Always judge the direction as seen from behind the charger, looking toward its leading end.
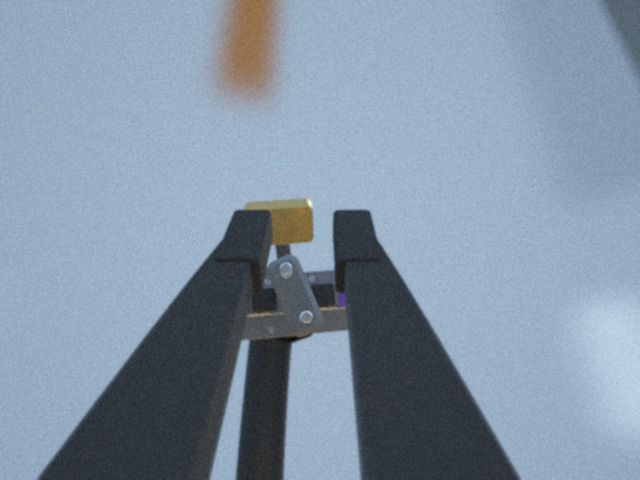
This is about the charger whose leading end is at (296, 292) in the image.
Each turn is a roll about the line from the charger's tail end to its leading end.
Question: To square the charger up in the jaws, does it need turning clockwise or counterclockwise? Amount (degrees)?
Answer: 19 degrees counterclockwise
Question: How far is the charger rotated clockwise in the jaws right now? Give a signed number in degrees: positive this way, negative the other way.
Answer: 19
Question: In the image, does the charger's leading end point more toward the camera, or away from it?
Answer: Toward
